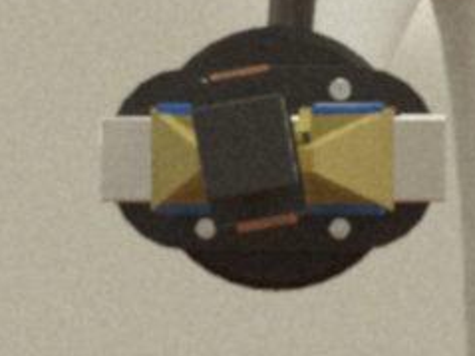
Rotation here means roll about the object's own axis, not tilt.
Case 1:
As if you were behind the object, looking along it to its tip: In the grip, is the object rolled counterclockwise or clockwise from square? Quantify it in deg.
Clockwise, 10°

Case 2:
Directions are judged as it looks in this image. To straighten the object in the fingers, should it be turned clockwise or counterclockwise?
Clockwise

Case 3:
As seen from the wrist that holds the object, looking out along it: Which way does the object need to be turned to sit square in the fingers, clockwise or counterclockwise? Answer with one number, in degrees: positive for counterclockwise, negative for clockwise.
10

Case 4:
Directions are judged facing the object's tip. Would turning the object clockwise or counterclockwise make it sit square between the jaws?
Clockwise
